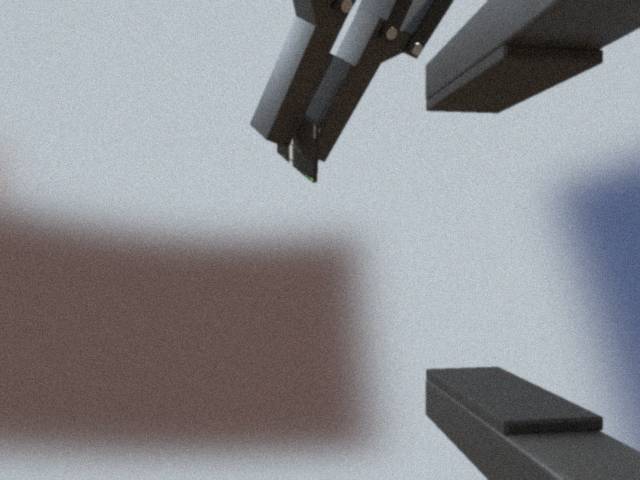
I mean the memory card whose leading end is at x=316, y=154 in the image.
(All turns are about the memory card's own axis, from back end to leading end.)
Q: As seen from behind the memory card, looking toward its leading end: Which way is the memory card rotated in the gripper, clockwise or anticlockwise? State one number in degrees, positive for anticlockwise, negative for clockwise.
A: -28

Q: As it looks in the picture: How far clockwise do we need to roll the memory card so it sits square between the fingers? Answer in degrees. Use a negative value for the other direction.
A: 28

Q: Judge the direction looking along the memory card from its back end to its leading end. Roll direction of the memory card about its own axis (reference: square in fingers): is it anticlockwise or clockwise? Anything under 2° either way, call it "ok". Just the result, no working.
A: clockwise

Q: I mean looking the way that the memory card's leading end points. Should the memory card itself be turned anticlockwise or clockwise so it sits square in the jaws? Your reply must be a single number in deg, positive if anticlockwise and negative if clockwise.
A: 28
